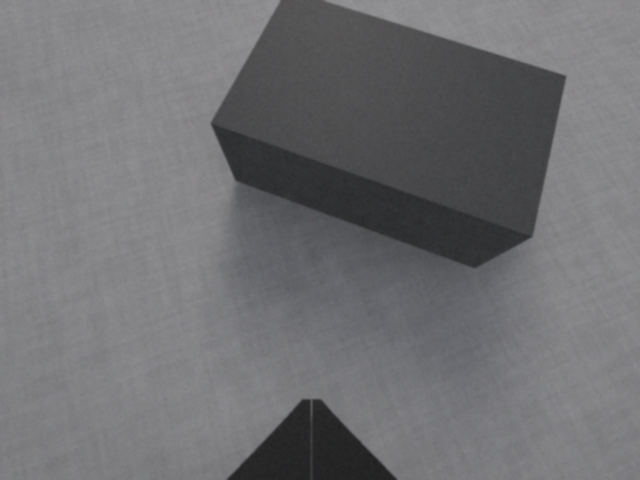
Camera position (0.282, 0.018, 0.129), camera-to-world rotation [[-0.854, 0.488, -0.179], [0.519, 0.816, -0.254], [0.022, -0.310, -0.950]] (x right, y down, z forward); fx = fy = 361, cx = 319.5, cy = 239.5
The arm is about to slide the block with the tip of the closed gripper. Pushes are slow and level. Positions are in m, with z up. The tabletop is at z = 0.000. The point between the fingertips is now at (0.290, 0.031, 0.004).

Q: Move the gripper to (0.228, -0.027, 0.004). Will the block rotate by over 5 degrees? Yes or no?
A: No

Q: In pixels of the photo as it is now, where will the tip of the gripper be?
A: (370, 175)

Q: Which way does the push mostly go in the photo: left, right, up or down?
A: up

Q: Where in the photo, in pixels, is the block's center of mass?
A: (383, 133)
